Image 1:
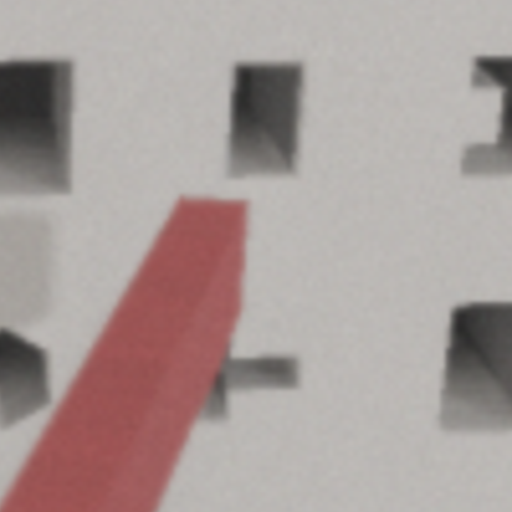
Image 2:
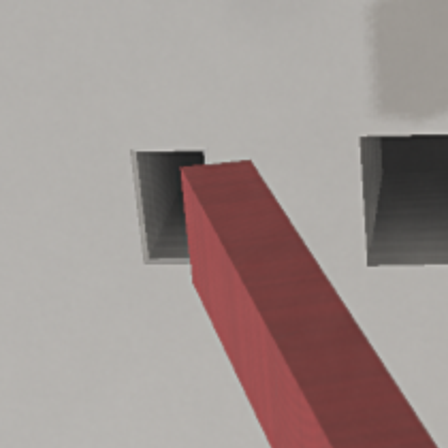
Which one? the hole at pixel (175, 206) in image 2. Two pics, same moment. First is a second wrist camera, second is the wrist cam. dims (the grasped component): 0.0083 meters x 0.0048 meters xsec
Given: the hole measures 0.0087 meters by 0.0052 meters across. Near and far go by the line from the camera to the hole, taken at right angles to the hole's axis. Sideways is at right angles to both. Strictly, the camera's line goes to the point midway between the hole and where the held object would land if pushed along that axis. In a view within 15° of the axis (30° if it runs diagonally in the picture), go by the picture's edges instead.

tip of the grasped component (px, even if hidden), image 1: (212, 253)
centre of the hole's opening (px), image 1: (264, 123)
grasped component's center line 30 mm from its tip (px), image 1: (122, 432)
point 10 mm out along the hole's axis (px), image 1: (287, 161)
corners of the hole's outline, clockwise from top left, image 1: (233, 66), (303, 64), (294, 178), (227, 179)
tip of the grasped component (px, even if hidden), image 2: (220, 219)
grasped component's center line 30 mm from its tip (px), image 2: (315, 391)
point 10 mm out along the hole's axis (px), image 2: (154, 254)
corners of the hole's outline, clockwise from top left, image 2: (135, 153), (203, 151), (214, 259), (147, 260)
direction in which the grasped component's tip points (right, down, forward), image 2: [-0.29, -0.44, 0.85]
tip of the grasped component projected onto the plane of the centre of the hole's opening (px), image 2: (246, 146)
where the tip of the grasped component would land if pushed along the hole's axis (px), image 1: (183, 184)

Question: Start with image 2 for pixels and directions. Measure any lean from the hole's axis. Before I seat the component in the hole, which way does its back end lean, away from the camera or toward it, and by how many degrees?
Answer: Toward the camera, by 8.3 degrees.

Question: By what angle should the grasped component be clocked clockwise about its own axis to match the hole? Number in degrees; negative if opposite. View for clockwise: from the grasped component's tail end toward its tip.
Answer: -0.4

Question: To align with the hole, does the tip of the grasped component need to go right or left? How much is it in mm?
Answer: left, 3.3 mm

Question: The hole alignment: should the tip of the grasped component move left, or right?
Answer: left

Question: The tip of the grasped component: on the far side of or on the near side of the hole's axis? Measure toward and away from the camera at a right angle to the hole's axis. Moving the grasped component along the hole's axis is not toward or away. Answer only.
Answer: near side

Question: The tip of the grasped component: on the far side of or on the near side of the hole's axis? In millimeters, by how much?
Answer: near side, 6.8 mm

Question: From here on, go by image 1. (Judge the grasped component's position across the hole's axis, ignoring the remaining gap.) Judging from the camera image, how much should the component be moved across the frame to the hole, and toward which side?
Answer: 7.4 mm toward the right

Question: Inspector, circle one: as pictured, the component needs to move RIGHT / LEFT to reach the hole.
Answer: Right
